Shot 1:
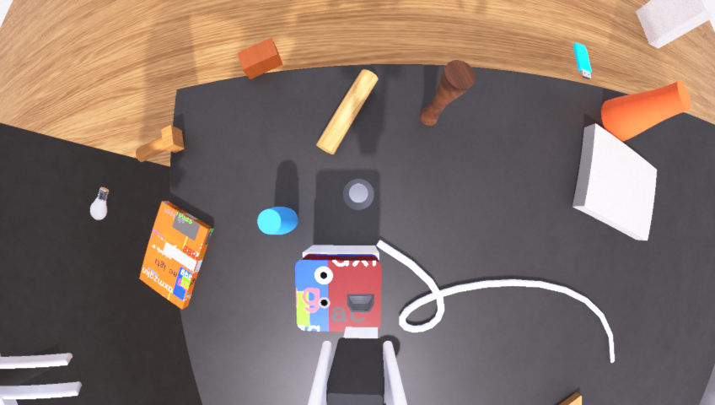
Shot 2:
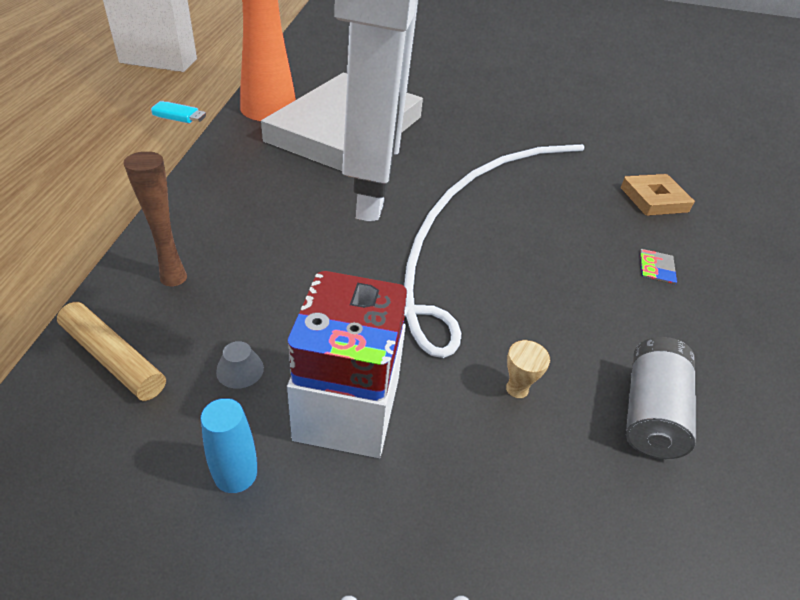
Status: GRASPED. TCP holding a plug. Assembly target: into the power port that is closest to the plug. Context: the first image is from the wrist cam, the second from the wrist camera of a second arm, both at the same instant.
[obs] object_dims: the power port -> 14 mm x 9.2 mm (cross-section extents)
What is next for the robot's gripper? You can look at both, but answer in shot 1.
Tilt the plug's back end 3° right and 2° toward the camera, pivoting on its tip. Then slide it straight in.
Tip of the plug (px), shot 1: (361, 336)
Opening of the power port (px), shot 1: (360, 303)
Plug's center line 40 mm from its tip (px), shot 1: (356, 389)
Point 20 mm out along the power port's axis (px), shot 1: (361, 314)
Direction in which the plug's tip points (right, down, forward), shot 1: [0.05, -0.01, 1.00]
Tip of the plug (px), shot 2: (369, 210)
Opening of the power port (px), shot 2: (365, 295)
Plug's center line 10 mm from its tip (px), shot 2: (371, 191)
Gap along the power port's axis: 48.3 mm
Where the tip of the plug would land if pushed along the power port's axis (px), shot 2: (365, 295)
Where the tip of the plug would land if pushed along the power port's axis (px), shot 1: (360, 303)
